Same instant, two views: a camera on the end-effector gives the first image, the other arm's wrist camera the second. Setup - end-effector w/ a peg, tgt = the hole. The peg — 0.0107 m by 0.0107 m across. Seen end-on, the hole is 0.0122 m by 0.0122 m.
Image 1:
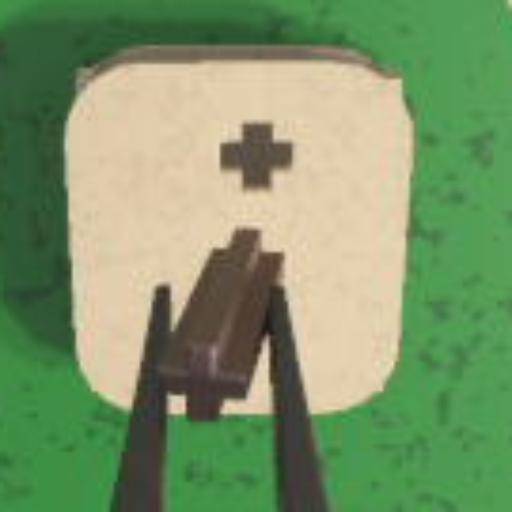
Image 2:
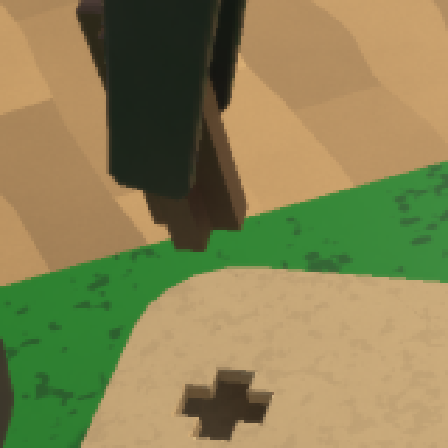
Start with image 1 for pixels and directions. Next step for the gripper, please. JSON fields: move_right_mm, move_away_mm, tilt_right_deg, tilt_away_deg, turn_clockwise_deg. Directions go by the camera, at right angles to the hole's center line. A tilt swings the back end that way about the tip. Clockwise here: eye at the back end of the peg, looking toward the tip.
{"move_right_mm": 2.7, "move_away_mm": -3.5, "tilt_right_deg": 11, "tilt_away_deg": 1, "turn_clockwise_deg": 0}
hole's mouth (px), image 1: (256, 157)
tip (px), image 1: (249, 259)
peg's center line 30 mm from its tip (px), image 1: (211, 357)
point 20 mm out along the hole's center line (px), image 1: (260, 198)
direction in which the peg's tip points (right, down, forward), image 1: [0.18, -0.39, 0.90]
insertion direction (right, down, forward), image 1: [-0.01, -0.39, 0.92]
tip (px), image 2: (202, 218)
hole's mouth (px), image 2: (222, 403)
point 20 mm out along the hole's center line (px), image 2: (199, 296)
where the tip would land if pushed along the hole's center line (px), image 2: (245, 418)
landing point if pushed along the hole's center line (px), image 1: (242, 177)
